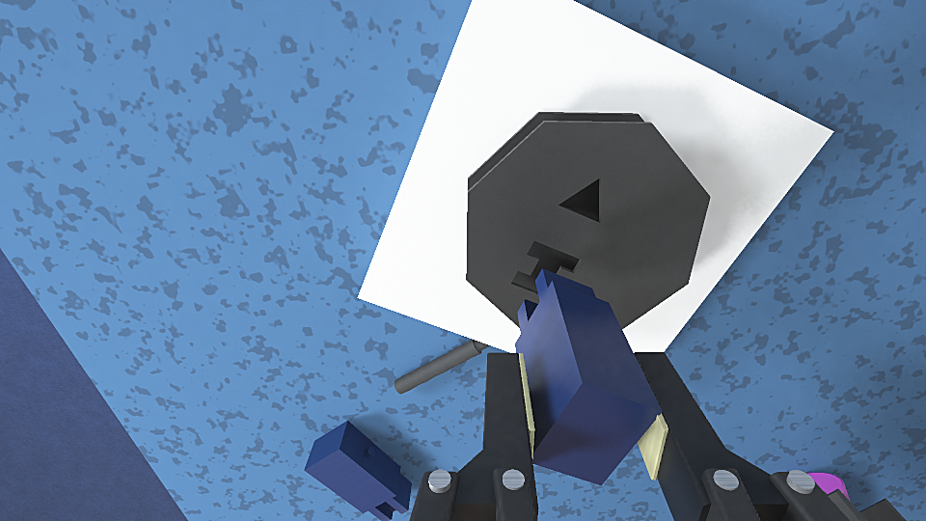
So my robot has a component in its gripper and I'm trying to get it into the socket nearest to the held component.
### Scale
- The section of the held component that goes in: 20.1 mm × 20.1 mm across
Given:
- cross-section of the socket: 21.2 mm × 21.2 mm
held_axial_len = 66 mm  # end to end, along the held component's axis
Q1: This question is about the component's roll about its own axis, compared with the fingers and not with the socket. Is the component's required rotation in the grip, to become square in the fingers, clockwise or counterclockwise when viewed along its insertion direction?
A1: Counterclockwise

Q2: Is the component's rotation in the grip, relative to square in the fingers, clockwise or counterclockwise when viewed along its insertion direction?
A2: Clockwise
